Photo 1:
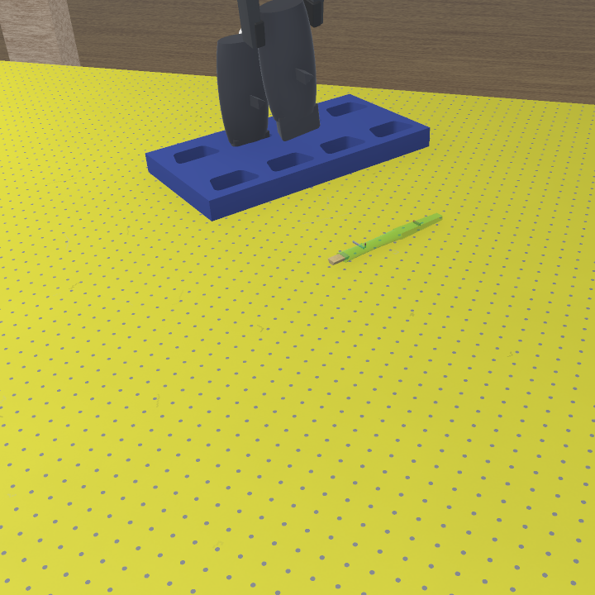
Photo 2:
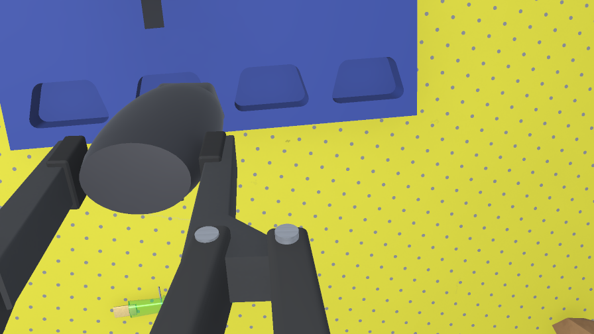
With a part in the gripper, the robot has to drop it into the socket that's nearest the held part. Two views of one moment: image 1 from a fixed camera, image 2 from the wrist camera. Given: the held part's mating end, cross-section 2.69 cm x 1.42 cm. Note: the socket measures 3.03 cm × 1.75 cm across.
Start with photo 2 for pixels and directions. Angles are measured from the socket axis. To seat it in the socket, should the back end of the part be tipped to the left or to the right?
right

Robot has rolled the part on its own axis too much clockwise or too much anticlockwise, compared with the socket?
clockwise

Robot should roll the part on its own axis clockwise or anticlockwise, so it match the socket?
anticlockwise

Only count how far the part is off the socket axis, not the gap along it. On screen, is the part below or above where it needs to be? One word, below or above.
above

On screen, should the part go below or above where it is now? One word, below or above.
below

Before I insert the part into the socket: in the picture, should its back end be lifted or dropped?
Lifted

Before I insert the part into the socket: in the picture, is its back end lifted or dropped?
Dropped

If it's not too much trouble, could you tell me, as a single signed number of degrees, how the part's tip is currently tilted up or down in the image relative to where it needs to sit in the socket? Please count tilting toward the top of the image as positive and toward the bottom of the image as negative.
+4°

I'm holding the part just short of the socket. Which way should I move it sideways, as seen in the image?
Left.
